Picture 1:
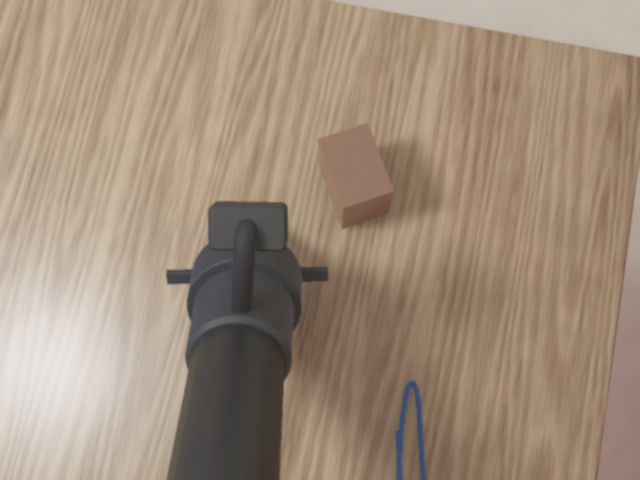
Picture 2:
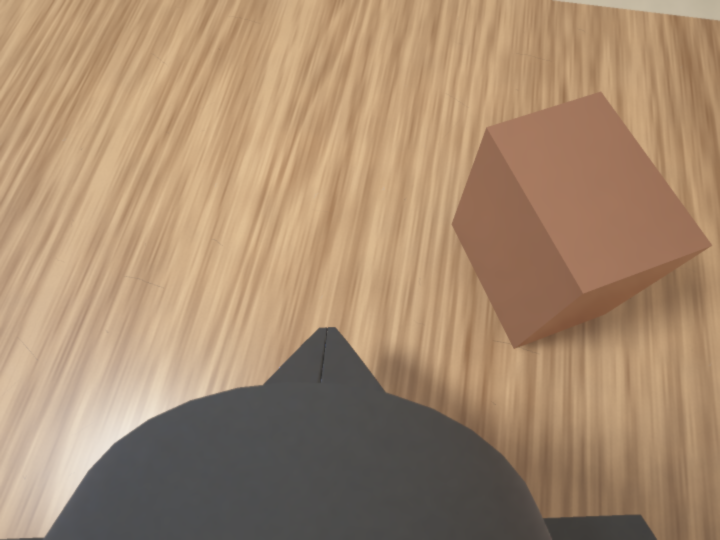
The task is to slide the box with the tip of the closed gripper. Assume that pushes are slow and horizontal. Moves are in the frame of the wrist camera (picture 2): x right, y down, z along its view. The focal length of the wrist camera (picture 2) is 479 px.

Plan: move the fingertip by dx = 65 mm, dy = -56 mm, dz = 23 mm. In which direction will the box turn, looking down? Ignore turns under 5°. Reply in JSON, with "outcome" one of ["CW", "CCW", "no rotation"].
{"outcome": "CW"}

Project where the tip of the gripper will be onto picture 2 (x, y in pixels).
[504, 179]
